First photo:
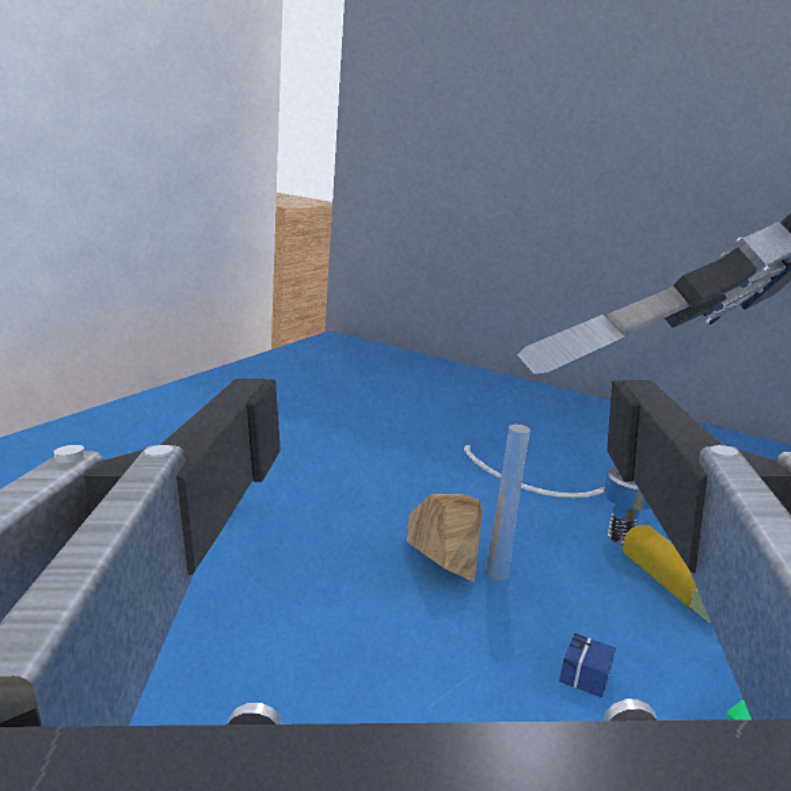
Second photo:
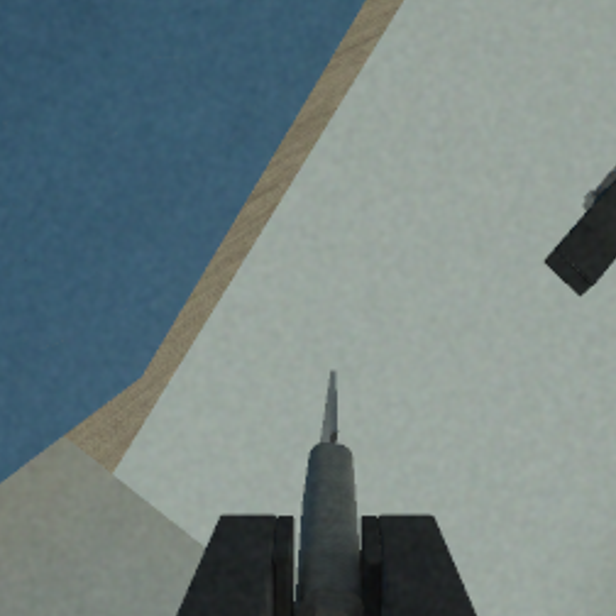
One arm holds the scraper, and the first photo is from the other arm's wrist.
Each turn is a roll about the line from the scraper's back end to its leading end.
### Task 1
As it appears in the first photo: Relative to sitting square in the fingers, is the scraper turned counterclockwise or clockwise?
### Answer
counterclockwise
